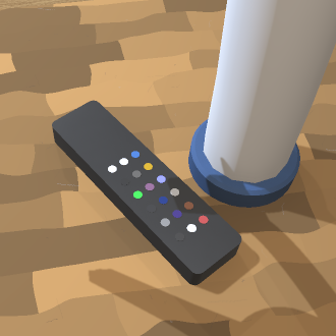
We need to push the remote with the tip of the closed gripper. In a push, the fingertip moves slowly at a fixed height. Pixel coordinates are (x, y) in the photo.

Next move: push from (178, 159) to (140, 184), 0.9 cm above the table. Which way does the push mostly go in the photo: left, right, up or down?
left

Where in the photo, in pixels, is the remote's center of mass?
(139, 184)

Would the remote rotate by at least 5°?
No.
